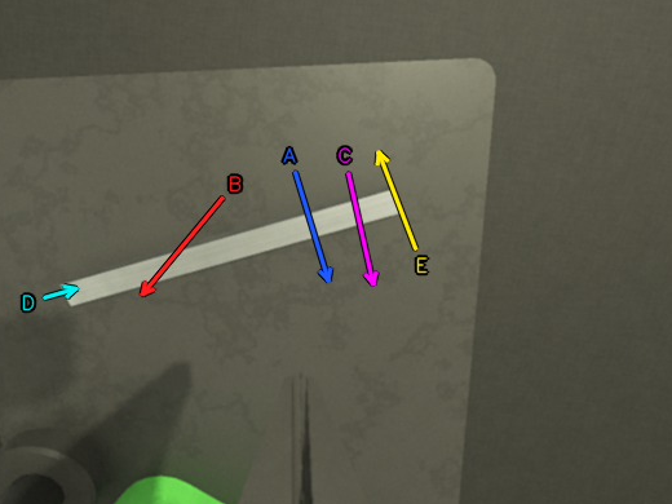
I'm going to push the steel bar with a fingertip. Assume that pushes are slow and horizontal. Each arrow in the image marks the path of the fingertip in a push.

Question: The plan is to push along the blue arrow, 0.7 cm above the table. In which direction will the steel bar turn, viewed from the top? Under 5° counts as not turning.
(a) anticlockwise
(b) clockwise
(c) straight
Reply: b
